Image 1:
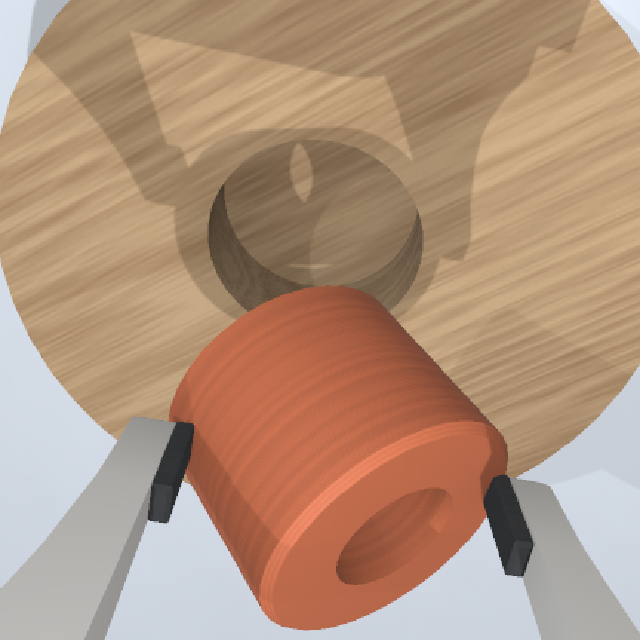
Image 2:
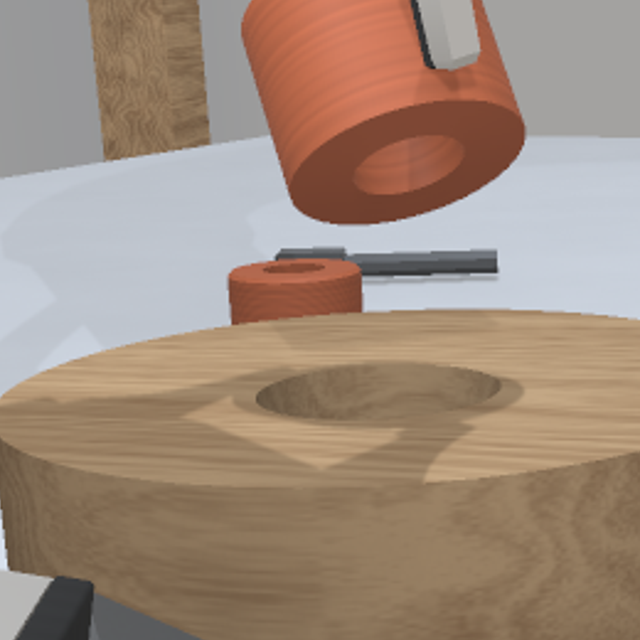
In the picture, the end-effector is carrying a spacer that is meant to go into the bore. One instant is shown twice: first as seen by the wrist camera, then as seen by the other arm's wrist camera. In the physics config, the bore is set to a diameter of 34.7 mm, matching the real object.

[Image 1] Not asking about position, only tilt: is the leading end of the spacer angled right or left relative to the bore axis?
Left

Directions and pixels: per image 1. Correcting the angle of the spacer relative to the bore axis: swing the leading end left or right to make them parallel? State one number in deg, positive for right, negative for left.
+34

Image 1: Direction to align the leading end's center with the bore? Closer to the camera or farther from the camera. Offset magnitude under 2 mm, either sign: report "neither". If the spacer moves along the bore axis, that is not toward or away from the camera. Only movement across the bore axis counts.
Closer

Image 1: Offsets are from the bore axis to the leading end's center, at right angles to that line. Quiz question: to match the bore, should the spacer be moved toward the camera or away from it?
Toward it

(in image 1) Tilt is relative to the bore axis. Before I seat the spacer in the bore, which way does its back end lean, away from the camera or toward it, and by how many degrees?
Away from the camera, by 7 degrees.
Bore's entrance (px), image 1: (315, 244)
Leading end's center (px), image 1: (288, 390)
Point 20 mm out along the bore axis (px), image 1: (307, 308)
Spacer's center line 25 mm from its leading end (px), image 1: (389, 528)
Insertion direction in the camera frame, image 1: [0.01, -0.56, 0.83]
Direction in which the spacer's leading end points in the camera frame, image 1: [-0.52, -0.62, 0.58]
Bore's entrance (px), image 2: (379, 390)
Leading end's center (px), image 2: (409, 165)
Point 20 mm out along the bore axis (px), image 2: (370, 250)
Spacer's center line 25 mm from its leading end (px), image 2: (359, 11)
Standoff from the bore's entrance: 31.1 mm
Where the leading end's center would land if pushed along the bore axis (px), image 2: (421, 383)
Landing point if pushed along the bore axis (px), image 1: (304, 279)

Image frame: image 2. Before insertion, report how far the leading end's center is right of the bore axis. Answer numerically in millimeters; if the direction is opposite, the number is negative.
+6.0

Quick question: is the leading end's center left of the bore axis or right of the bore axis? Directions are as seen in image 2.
Right
